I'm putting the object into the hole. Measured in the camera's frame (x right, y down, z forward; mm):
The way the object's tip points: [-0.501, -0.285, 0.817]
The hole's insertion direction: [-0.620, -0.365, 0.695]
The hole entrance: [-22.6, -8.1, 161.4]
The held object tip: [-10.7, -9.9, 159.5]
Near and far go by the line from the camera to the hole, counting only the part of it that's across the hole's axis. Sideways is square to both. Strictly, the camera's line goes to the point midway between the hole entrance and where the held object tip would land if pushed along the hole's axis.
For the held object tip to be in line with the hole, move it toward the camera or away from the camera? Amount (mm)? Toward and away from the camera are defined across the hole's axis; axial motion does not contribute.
Toward, 5 mm
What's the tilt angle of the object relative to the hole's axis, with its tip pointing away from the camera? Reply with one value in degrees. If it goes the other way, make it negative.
11
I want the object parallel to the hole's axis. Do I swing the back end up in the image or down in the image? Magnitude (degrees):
0 degrees
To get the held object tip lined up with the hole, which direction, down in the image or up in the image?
Down
